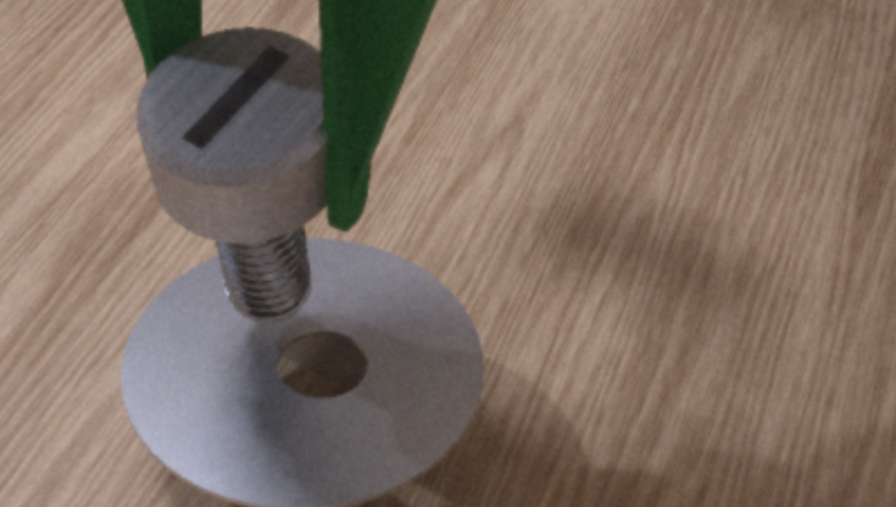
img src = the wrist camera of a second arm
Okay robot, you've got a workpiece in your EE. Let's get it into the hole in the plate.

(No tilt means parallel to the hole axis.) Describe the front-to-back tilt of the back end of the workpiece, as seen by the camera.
Leaning toward the camera
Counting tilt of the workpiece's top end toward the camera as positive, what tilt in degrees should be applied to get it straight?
-12°
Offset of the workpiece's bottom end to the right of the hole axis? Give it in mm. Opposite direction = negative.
-12
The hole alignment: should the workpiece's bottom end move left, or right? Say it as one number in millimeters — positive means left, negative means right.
-12
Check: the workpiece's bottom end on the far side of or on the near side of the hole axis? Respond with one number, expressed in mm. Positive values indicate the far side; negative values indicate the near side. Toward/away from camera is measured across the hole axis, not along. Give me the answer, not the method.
+13
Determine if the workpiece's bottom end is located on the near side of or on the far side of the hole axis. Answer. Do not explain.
far side
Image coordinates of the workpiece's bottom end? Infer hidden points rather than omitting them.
(269, 288)
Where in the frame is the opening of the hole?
(322, 363)
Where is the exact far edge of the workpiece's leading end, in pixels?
(267, 256)
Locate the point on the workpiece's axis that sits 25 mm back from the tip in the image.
(257, 221)
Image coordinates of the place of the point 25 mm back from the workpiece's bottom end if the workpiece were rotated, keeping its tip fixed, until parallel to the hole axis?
(263, 203)
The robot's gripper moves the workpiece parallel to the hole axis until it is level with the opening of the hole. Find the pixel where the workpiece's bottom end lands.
(271, 327)
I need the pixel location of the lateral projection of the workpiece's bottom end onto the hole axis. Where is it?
(321, 325)
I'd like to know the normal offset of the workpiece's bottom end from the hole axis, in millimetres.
17
